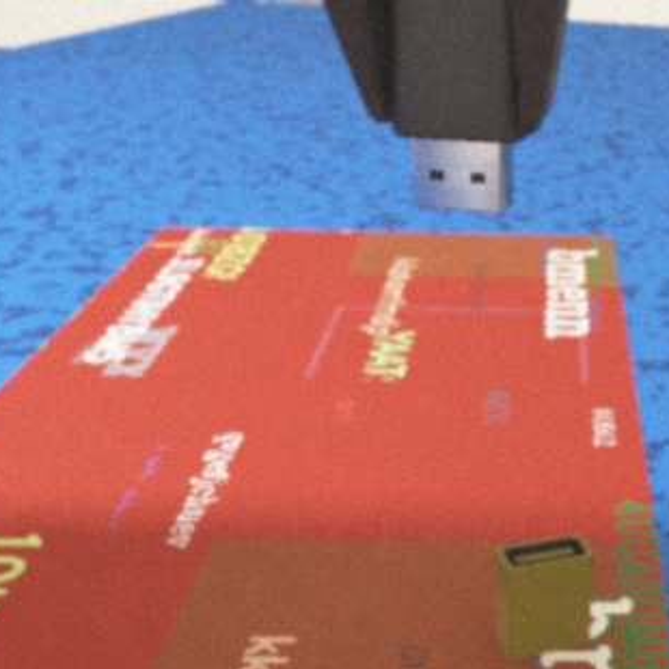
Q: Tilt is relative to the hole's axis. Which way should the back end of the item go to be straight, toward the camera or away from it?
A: Toward the camera, by 3.2°.
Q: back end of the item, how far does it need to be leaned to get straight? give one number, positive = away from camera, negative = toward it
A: -3.2°
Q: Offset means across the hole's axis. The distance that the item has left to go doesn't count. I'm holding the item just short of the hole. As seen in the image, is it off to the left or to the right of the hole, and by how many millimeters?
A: To the left, 14.5 mm
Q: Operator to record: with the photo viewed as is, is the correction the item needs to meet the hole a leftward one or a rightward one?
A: Rightward
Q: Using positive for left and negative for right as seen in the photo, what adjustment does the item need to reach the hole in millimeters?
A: -14.5 mm
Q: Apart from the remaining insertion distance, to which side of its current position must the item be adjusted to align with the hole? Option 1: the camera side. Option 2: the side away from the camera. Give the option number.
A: 2
